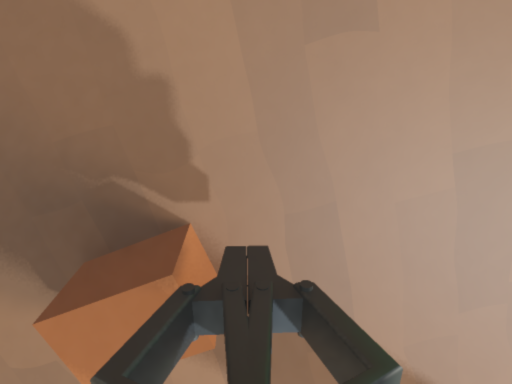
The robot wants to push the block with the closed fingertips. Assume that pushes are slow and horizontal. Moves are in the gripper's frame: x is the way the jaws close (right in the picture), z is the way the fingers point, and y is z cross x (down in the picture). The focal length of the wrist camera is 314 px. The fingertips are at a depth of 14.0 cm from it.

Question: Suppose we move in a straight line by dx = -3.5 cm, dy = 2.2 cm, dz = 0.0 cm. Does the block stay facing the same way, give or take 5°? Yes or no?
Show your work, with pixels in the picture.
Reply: The push goes from [247, 260] to [173, 301].
In the picture, it goes mostly left.
The center of mass is at [142, 300]. Projected to the push's height, it's at [133, 320].
The push's line passes through the center of mass.
Pushing left, through the center of mass, slides it with almost no turn.
Answer: Yes
